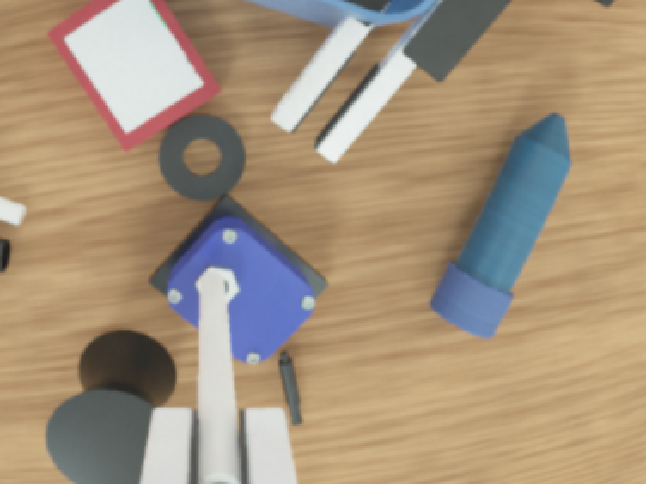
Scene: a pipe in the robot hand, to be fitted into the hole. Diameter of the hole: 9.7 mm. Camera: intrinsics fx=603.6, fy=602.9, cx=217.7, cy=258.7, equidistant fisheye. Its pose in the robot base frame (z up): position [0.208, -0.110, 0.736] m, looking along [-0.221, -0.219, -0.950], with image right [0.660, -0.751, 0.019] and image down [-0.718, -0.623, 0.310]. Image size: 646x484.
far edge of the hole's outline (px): (217, 298)
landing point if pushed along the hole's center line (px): (211, 269)
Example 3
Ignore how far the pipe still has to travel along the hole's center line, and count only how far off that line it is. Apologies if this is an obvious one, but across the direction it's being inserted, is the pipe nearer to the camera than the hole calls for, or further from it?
nearer
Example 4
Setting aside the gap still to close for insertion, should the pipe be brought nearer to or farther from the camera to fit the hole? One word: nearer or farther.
farther
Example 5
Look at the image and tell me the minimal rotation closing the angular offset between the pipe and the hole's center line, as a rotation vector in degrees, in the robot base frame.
[0, 0, 0]
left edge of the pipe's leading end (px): (200, 282)
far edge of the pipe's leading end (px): (212, 293)
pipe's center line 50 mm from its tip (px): (214, 337)
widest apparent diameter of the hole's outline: 23 px
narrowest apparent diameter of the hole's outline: 22 px
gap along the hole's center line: 15.8 mm
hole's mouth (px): (217, 287)
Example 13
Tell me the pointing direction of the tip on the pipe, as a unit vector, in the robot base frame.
[0.00, 0.00, -1.00]
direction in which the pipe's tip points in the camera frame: [-0.02, -0.31, 0.95]
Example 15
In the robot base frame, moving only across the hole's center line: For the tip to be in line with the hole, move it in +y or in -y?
-y
